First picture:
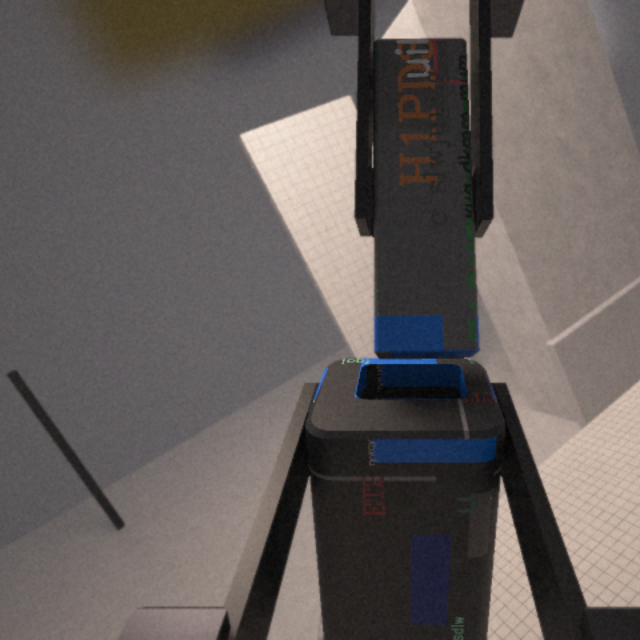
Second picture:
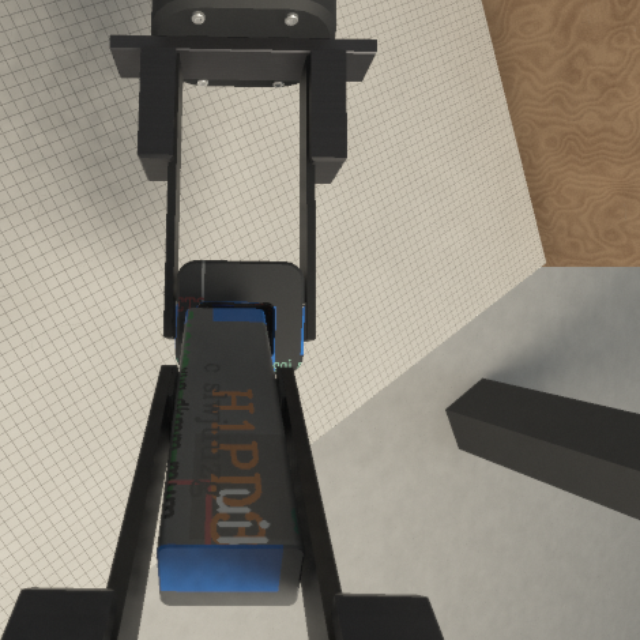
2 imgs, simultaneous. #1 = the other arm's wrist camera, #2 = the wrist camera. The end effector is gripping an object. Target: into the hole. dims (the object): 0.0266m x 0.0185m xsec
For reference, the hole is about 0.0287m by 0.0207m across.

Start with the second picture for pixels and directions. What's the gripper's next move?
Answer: Tilt the object's tail end 30 degrees toward the top of the picture, pivoting on its tip. Shift the object 4 mm right. Then push it straight in.
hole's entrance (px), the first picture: (411, 380)
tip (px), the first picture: (425, 355)
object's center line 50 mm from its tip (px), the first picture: (421, 180)
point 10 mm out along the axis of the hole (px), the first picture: (411, 346)
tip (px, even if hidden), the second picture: (224, 331)
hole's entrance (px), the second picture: (235, 330)
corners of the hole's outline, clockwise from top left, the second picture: (195, 301), (275, 302), (274, 359), (194, 358)
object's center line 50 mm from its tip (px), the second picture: (226, 432)
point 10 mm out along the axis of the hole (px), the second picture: (235, 330)
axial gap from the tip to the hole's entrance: 7 mm
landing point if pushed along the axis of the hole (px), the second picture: (224, 330)
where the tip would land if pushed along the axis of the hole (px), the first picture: (425, 379)
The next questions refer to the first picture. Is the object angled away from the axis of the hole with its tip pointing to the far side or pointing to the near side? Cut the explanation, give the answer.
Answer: near side
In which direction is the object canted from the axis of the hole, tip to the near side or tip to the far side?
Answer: near side
